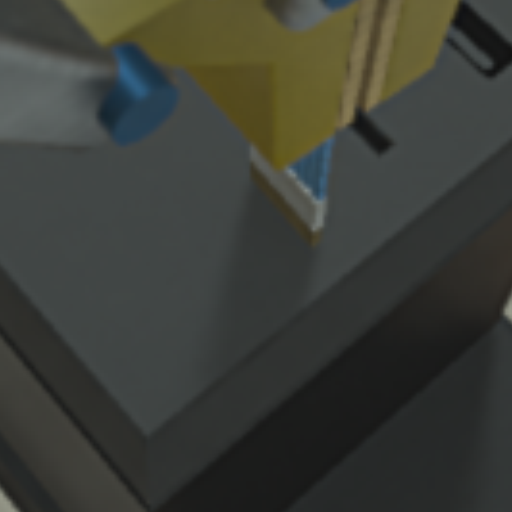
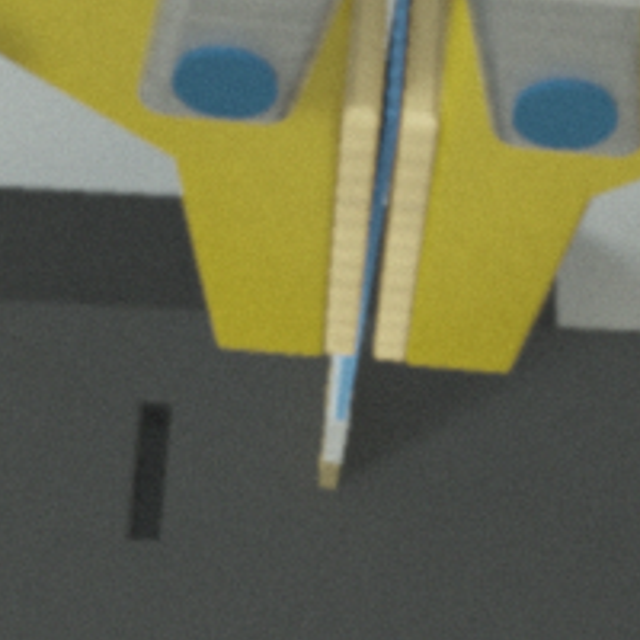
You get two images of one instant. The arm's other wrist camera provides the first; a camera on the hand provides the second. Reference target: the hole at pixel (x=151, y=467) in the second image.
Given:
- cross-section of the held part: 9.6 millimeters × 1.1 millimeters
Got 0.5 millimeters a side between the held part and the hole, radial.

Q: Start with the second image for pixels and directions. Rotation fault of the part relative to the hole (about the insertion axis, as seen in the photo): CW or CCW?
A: CW
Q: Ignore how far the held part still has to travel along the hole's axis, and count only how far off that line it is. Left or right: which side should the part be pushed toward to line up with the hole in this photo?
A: left
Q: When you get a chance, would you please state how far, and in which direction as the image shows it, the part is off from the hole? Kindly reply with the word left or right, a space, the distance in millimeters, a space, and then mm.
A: right 12.5 mm
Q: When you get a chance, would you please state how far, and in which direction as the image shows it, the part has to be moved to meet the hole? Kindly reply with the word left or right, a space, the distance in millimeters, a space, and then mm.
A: left 12.5 mm
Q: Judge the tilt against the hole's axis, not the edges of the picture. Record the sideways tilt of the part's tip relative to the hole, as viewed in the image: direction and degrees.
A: Left, 2°
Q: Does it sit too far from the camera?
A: Yes.
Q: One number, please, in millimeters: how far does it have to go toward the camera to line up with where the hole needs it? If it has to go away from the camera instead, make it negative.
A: +3.1 mm
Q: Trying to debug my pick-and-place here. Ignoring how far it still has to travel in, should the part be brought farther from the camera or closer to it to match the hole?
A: Closer
